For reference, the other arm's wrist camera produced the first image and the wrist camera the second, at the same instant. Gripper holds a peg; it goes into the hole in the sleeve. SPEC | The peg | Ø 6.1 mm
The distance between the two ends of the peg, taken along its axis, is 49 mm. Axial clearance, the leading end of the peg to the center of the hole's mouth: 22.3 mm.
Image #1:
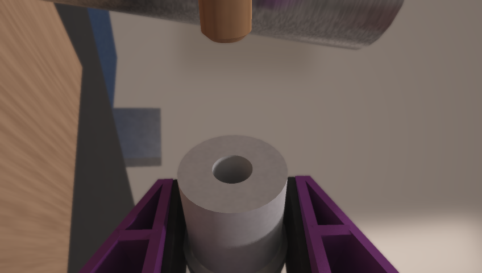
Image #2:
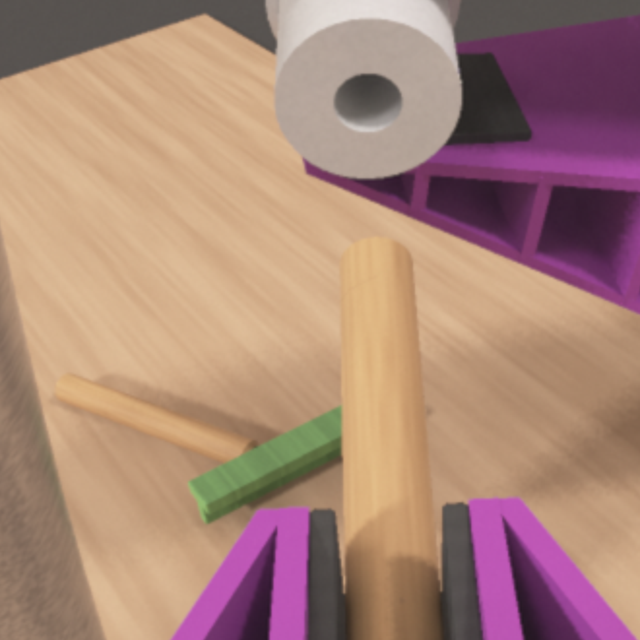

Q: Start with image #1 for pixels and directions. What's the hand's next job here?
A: It's lined up and straight, so push it straight in.
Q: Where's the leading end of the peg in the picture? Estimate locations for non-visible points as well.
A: (226,36)
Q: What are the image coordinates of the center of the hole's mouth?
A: (232,168)
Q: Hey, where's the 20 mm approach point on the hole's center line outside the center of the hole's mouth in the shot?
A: (227,54)
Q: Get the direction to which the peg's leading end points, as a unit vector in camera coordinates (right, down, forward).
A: [0.02, 0.78, 0.63]
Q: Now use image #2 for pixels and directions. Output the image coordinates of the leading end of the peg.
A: (375,257)
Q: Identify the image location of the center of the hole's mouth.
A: (368,103)
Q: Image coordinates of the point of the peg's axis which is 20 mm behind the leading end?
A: (385,447)
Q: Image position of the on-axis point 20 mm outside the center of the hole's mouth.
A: (374,238)
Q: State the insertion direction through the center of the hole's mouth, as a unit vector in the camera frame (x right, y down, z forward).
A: [-0.03, -0.73, 0.68]
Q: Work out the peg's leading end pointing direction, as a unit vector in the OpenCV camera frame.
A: [-0.03, -0.73, 0.68]
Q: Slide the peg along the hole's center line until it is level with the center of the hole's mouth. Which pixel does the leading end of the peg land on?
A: (368,103)
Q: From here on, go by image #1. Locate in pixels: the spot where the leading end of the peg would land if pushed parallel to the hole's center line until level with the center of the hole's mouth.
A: (232,168)
